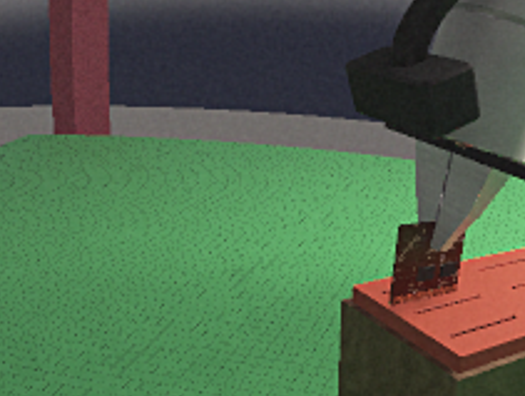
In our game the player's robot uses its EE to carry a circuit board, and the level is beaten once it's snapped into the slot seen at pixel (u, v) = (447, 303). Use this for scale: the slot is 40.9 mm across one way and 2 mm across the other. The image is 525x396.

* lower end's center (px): (423, 297)
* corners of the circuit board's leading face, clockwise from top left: (388, 304), (453, 290), (455, 292), (390, 305)
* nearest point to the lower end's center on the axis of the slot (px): (448, 299)
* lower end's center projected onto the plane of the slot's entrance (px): (422, 302)
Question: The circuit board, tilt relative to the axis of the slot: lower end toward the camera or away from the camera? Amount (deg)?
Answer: toward, 1°
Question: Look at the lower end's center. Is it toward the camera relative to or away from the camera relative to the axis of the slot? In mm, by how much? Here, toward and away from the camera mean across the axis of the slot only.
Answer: Can't tell exactly from this view: probably between 4.0 mm toward and 9.0 mm away. A closer look or another angle would help.
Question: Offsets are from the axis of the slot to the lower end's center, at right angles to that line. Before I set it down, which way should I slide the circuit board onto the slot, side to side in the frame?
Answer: Right
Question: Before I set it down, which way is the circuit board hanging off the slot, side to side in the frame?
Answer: Left
